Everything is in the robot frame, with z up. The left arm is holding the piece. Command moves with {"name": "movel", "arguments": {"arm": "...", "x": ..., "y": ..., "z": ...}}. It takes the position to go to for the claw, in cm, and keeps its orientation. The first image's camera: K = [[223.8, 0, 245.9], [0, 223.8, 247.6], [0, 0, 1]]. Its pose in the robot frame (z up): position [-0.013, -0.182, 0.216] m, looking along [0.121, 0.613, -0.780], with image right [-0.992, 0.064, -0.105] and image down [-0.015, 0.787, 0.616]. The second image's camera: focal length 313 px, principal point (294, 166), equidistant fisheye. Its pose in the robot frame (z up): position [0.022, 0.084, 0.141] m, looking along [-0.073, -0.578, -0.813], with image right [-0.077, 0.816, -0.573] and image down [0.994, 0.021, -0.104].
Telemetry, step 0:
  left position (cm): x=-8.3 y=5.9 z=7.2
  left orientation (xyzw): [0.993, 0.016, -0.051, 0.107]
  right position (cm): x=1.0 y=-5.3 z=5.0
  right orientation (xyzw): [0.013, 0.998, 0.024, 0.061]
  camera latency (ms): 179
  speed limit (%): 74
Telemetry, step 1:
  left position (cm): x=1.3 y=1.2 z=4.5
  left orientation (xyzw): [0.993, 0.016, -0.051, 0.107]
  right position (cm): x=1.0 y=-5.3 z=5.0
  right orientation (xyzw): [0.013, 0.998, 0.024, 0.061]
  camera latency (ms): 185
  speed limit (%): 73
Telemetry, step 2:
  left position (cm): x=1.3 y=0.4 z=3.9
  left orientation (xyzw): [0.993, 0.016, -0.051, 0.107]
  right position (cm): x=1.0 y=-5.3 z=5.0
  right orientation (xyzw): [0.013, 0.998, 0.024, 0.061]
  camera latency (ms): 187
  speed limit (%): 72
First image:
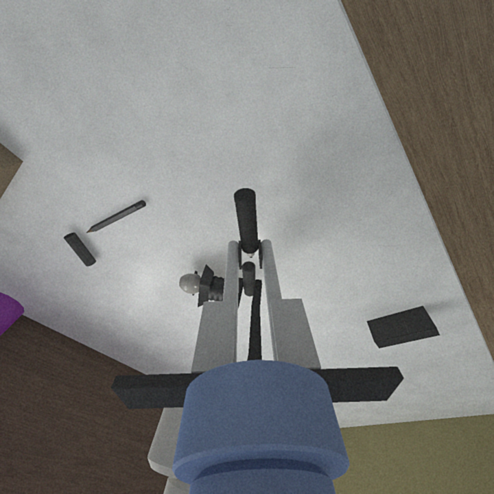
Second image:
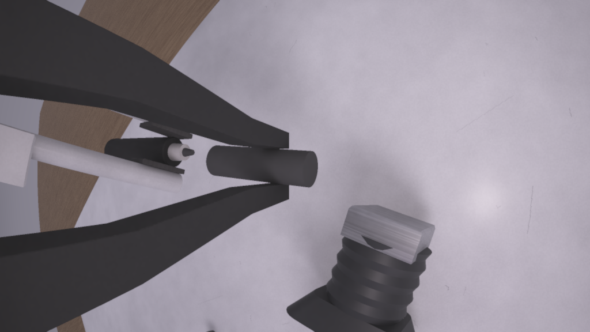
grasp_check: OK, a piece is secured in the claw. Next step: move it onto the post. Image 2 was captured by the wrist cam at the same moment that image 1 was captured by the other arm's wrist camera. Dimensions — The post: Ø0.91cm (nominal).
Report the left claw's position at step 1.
x=1.3 y=1.2 z=4.5
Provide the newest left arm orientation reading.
[0.993, 0.016, -0.051, 0.107]
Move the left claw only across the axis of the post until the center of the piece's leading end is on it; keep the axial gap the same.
{"name": "movel", "arguments": {"arm": "left", "x": 1.0, "y": 0.4, "z": 3.9}}
